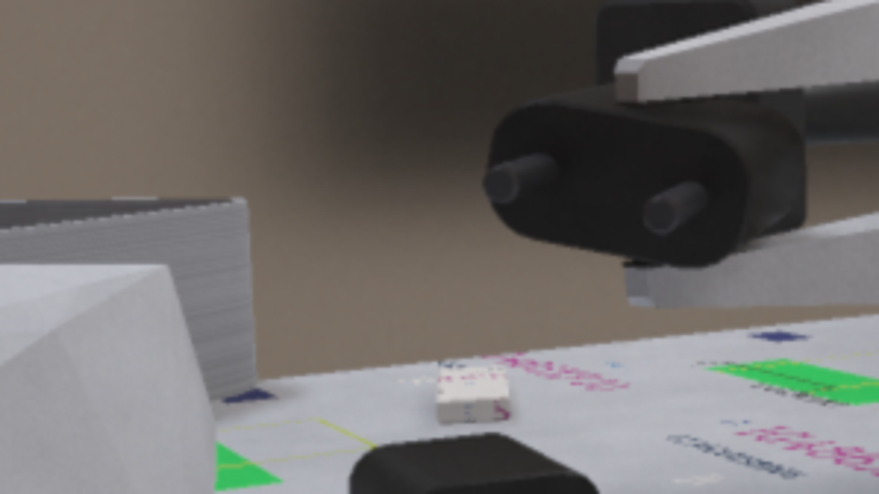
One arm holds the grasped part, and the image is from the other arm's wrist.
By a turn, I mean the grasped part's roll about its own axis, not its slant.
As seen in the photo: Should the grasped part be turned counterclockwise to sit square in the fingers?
yes

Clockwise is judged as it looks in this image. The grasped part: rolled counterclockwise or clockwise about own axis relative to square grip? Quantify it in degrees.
12° clockwise

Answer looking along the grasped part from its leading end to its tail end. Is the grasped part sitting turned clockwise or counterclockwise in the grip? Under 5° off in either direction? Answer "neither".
clockwise

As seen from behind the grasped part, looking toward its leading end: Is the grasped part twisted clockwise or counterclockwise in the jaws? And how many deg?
12° counterclockwise

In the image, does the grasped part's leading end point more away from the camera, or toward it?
toward
